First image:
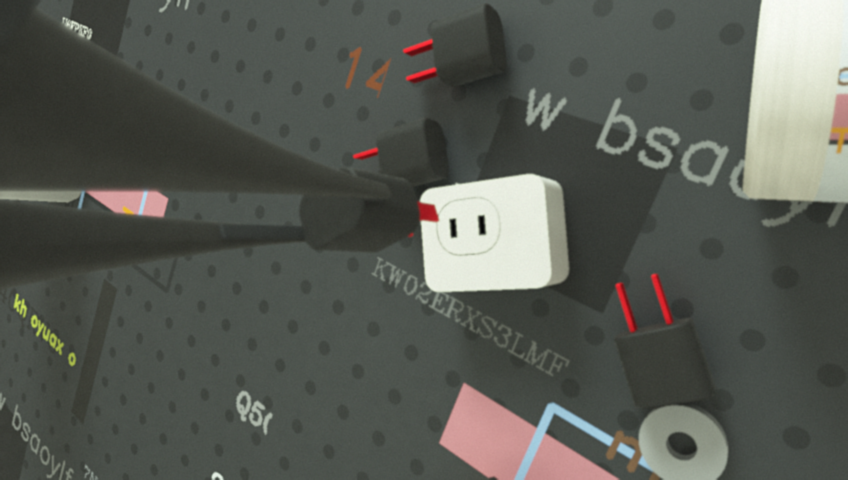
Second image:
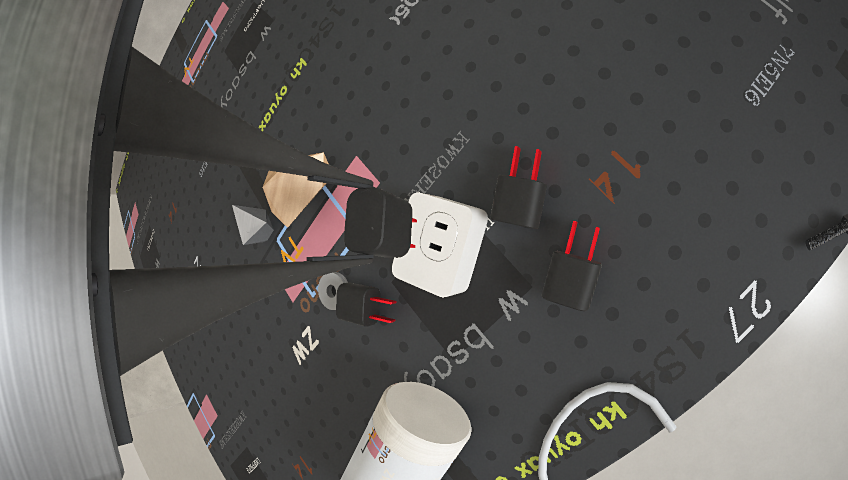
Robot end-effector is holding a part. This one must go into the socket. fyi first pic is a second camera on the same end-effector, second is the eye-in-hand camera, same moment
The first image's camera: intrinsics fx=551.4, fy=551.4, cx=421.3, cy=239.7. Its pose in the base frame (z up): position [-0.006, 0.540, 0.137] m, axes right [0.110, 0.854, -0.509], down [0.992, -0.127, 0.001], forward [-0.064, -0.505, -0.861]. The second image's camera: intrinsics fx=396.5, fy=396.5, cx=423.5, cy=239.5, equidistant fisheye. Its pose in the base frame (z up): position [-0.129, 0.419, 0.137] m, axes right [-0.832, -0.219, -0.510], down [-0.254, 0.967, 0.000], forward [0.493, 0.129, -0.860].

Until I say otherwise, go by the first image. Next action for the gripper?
Swing the part's rear end 3° down in the image and 9° toward the camera, pivoting on its tip. Roll it 17° clockwise, as seen from its rear end. Move the part 1.3 mm down in the image and 1.8 mm toward the camera. Then slide it straight in.

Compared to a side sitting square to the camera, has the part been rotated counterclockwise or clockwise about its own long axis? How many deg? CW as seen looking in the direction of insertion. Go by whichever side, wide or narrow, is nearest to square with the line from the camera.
counterclockwise, 29°
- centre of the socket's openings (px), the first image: [467, 226]
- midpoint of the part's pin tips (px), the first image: [423, 220]
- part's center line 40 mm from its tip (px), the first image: [337, 210]
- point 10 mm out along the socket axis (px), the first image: [456, 226]
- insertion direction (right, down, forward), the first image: [0.51, 0.00, 0.86]
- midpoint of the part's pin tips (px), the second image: [411, 233]
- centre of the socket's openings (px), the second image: [438, 236]
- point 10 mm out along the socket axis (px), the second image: [429, 236]
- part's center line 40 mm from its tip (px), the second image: [368, 220]
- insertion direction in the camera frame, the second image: [0.51, 0.00, 0.86]
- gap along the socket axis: 32.0 mm
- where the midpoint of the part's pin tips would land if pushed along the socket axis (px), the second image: [441, 234]
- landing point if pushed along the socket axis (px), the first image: [463, 223]
